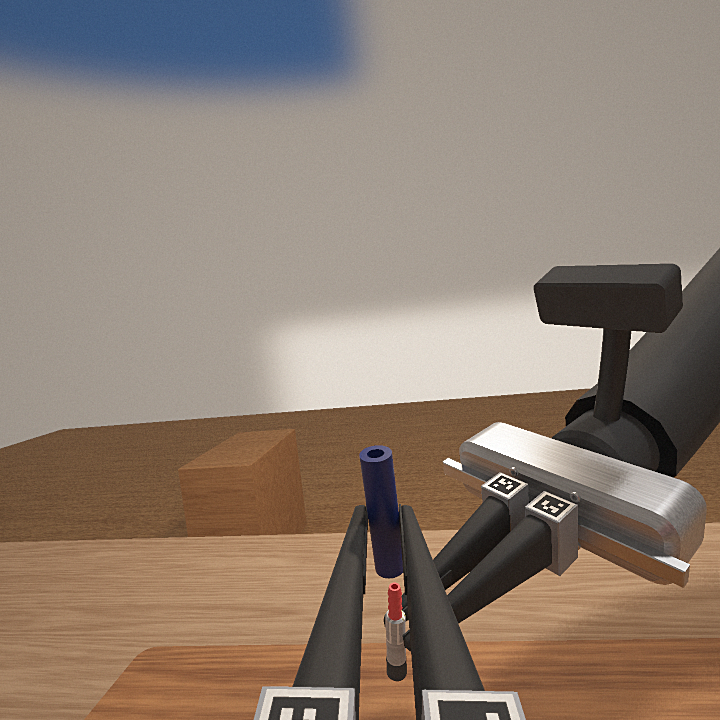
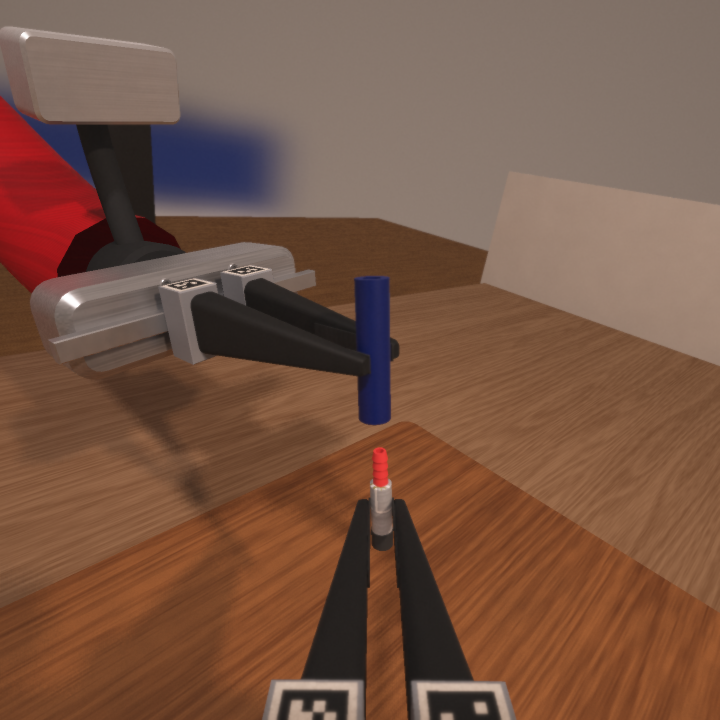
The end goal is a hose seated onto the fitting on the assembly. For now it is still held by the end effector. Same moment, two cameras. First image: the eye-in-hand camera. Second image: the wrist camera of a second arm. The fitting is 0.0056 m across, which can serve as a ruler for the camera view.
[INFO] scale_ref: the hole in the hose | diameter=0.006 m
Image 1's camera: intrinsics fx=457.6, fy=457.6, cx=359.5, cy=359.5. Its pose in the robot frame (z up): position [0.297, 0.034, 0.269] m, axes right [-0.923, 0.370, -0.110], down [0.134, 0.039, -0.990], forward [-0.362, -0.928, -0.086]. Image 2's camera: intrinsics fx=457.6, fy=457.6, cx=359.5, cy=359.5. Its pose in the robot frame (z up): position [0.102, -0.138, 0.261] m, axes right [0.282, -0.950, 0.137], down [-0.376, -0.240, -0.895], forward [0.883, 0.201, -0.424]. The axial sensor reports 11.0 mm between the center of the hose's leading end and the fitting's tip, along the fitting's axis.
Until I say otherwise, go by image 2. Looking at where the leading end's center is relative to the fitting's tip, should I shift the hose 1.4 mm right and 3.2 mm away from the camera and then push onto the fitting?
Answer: Not yet. That move goes the wrong way. Tilt the hose's back end 6° towards the camera, pivoting on its leading end. Move the hose 1.4 mm right and 3.2 mm towards the camera. Then slide it straight on.
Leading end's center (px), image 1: (390, 567)
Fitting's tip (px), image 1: (394, 586)
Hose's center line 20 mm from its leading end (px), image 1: (384, 522)
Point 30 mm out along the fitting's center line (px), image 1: (392, 517)
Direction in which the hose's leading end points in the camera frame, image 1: [0.12, 0.95, 0.30]
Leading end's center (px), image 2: (374, 418)
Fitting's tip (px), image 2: (379, 450)
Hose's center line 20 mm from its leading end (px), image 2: (373, 363)
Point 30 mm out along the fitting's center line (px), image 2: (377, 371)
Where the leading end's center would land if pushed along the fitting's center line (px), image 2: (375, 446)
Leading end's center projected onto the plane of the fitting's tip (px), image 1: (390, 592)
